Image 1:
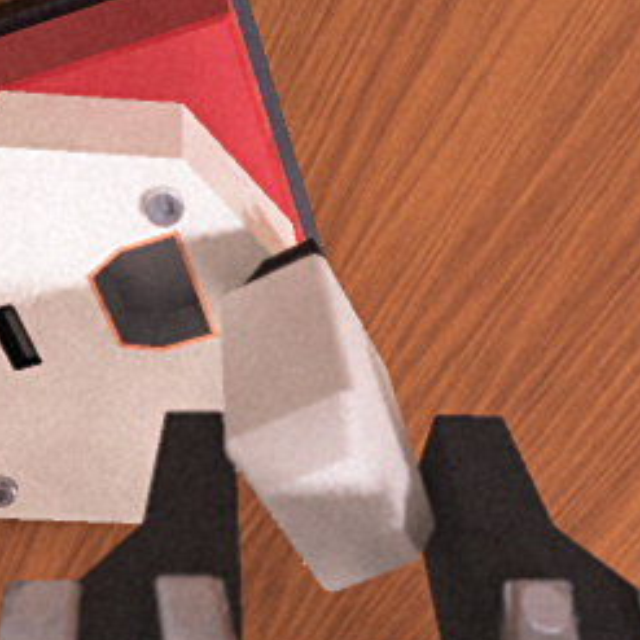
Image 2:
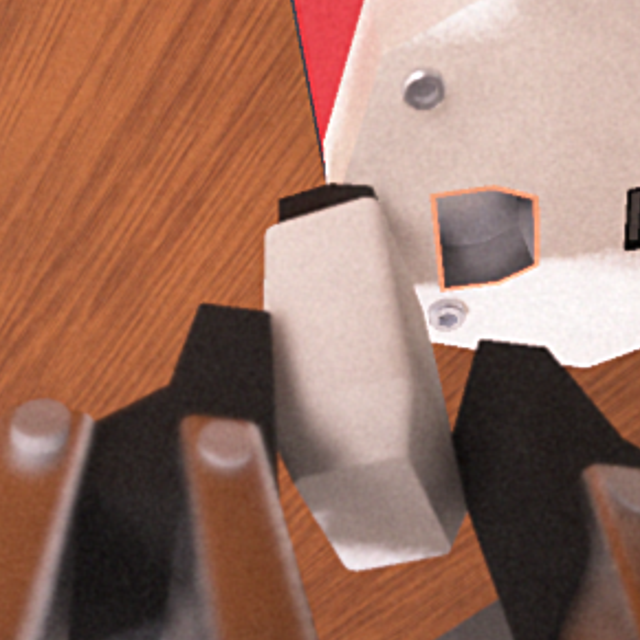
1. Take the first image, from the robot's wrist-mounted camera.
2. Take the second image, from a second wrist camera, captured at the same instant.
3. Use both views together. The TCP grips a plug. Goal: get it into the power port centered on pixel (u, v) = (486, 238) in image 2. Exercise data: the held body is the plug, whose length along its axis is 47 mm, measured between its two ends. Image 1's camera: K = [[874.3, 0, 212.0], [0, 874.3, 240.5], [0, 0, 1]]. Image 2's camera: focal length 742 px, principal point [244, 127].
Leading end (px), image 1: [297, 300]
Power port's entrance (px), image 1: [150, 298]
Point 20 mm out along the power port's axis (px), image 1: [145, 375]
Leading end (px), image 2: [342, 229]
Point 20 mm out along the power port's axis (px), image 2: [520, 332]
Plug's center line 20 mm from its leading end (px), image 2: [352, 323]
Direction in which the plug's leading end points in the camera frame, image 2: [0.04, -0.52, 0.85]
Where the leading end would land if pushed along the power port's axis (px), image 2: [341, 223]
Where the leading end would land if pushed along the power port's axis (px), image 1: [296, 295]
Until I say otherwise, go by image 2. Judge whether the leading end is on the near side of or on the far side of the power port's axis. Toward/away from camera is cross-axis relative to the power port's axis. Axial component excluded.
Near side
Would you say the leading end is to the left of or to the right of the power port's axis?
Left
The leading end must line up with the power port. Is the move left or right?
Right
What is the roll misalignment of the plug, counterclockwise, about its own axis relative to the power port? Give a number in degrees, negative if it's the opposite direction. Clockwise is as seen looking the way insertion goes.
11
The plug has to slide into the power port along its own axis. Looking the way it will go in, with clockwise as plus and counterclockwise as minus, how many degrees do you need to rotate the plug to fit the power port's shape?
+11°
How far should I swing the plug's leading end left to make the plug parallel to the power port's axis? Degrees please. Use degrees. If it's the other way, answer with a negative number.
-1
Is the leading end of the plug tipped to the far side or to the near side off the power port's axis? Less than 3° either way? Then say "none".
none
